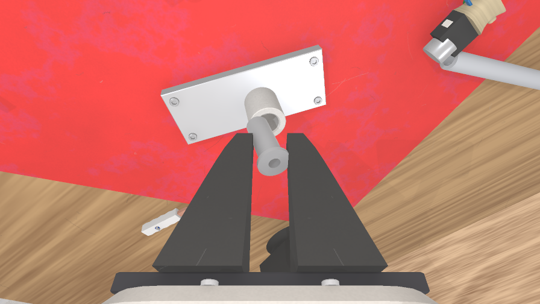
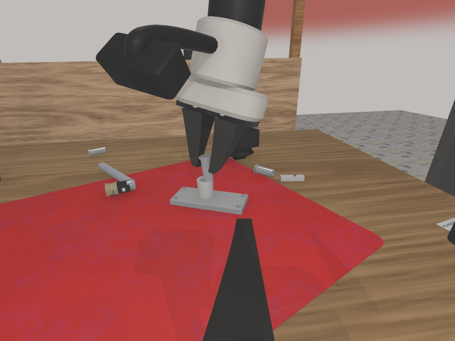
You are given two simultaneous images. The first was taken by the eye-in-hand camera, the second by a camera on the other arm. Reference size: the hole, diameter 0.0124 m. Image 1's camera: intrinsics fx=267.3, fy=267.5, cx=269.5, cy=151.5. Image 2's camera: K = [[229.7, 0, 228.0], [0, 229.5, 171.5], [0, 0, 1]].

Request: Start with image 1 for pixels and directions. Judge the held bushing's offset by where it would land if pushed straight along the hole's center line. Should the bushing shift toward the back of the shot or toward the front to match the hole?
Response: Toward the back
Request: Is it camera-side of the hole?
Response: Yes.
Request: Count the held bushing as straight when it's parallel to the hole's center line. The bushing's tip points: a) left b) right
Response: a
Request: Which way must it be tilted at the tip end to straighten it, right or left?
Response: right
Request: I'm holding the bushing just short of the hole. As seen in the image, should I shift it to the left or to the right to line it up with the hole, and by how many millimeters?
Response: To the right, 6 mm
